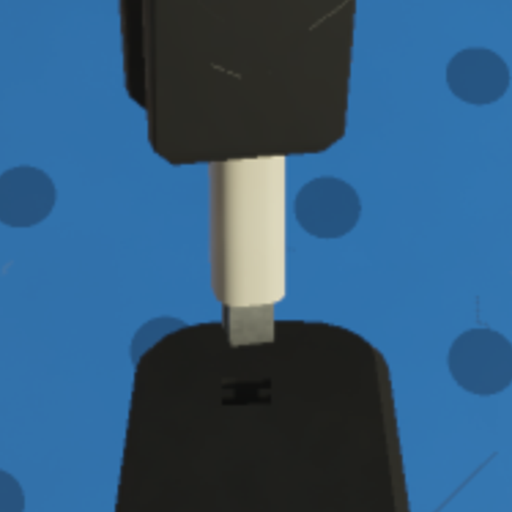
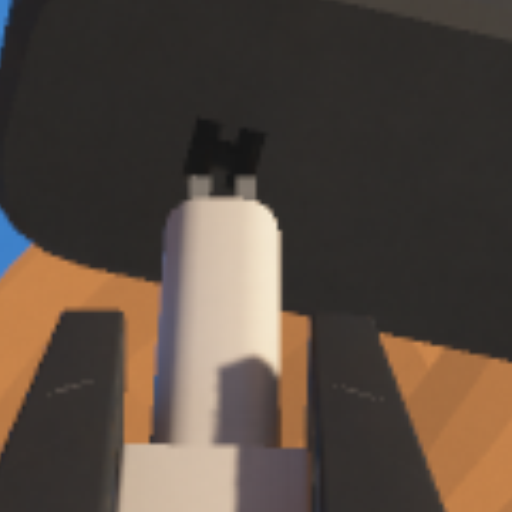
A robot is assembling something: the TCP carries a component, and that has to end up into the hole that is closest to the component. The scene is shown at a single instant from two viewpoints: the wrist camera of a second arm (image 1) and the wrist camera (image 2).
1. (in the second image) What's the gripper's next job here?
Twist the component 13° clockwise, as seen from its back end. Then slide it straight in.

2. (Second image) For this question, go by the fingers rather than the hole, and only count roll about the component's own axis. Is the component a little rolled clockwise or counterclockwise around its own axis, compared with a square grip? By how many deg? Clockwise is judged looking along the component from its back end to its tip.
0°
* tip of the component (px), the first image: x=247, y=334
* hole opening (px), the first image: x=246, y=391
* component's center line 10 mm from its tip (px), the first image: x=246, y=232
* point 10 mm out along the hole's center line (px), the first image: x=245, y=292
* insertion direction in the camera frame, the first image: [0.00, 0.94, 0.35]
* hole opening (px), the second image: x=223, y=156
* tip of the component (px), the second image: x=222, y=204
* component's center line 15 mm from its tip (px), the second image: x=218, y=349
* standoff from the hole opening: 5.9 mm
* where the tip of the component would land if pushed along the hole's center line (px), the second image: x=224, y=154
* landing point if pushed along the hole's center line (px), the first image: x=248, y=391

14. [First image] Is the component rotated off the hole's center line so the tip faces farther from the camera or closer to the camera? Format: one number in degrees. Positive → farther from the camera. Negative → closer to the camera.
0
